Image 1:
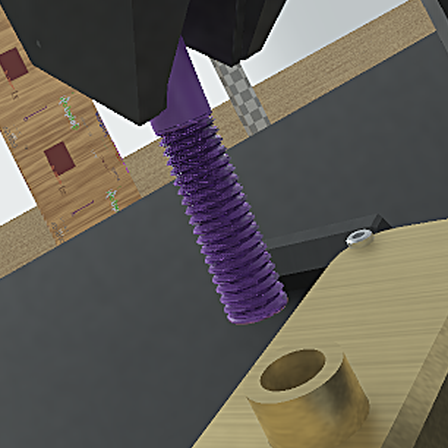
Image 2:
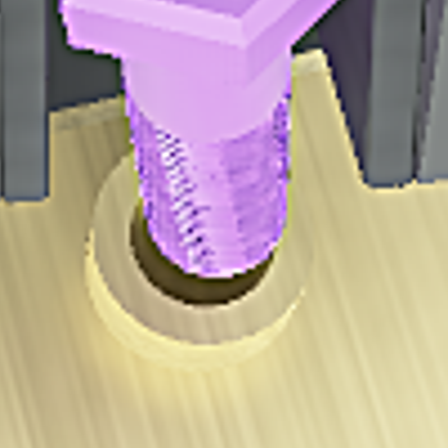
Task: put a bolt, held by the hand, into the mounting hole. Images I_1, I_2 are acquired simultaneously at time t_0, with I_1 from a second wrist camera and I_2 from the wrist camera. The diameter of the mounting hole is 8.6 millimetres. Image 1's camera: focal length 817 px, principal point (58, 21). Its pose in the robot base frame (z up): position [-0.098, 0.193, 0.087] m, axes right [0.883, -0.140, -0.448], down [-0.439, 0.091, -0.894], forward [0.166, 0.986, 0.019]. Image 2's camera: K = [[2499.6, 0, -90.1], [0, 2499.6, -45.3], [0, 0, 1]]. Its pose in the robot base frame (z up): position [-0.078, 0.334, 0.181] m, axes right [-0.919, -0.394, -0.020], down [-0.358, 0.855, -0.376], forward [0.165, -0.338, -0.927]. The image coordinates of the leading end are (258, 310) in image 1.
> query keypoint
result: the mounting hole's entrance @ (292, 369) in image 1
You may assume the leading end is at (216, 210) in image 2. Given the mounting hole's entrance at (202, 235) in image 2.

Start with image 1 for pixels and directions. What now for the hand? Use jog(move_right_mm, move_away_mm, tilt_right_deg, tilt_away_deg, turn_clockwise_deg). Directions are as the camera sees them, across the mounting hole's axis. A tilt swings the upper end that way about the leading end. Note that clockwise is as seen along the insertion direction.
jog(0.5, -0.6, -5, -4, 0)
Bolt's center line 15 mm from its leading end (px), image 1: (212, 195)
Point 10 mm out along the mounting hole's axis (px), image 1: (255, 296)
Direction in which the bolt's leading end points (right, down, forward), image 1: [0.36, 0.93, -0.08]
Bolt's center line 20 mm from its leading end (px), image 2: (208, 96)
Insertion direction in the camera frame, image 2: [0.02, 0.38, 0.93]
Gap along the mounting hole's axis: 8.0 mm
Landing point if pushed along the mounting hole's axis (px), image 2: (203, 248)
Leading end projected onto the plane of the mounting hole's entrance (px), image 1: (287, 369)
